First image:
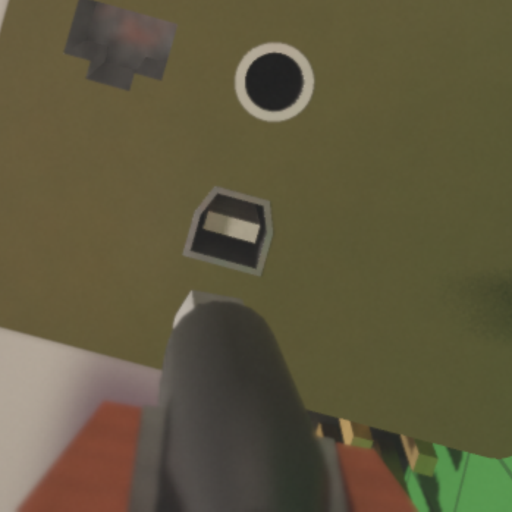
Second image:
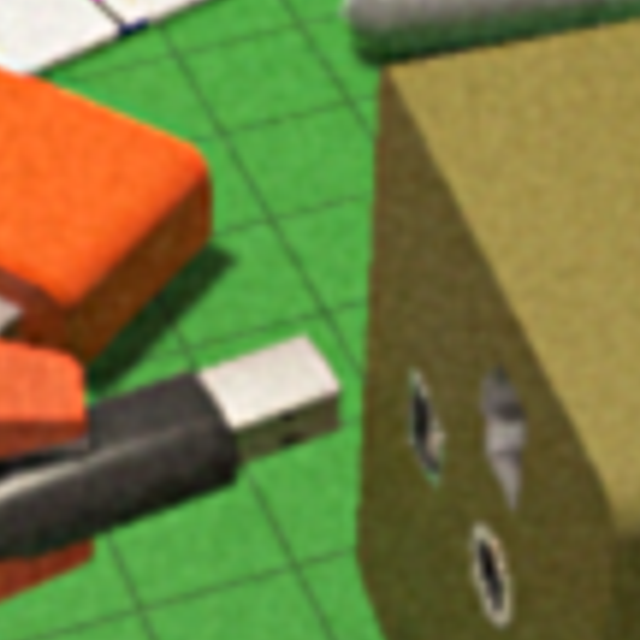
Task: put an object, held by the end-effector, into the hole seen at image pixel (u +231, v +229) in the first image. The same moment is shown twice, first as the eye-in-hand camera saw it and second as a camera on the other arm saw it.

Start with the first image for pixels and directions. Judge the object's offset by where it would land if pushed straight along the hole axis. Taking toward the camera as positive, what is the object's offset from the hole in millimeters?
-8 mm
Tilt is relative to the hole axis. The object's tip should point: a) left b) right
b
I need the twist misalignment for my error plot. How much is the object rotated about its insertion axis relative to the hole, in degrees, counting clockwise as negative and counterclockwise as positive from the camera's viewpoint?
4°
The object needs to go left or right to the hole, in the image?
Right
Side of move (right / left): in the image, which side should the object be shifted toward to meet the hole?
Right
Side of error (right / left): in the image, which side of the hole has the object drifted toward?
Left
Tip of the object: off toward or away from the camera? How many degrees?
Away, 10°
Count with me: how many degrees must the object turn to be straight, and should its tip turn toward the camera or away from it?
10 degrees, toward the camera.
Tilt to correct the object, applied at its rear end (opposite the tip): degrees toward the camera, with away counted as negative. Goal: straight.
-10°
